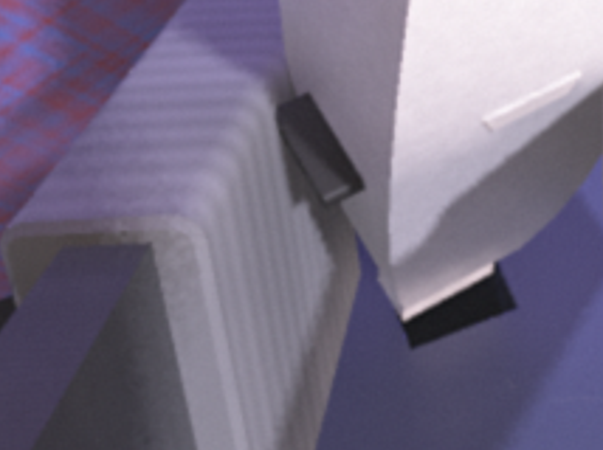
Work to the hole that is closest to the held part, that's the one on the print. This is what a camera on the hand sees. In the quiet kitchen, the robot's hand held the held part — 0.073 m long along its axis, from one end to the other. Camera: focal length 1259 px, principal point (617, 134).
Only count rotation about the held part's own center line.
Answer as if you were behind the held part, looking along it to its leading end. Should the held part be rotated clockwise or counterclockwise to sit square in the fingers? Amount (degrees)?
Clockwise, 30°
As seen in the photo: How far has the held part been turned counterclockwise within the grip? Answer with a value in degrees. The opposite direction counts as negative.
30
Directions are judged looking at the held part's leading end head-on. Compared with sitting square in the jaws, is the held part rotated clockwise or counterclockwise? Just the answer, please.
Clockwise
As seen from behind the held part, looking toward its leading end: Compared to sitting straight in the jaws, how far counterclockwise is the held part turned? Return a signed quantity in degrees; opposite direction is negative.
30
